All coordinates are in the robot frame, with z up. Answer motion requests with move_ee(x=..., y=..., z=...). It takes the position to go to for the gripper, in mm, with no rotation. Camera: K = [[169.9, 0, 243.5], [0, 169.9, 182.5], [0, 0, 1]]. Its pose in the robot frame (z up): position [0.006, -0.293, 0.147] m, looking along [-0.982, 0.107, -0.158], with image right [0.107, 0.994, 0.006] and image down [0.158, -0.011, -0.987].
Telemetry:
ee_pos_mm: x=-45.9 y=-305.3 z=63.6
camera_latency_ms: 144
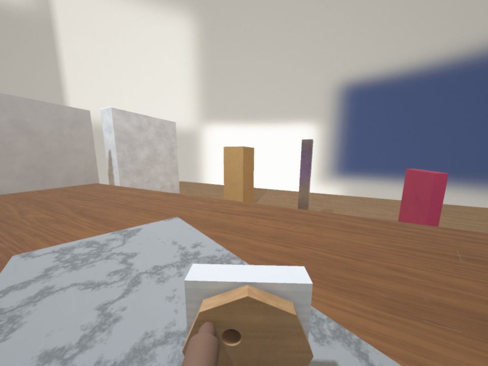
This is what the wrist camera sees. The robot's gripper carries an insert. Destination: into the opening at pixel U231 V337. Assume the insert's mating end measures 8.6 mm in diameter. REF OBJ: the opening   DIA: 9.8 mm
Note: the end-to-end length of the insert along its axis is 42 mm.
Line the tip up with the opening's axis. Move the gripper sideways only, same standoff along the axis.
move_ee(x=-44.4, y=-293.9, z=57.3)
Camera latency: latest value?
144 ms
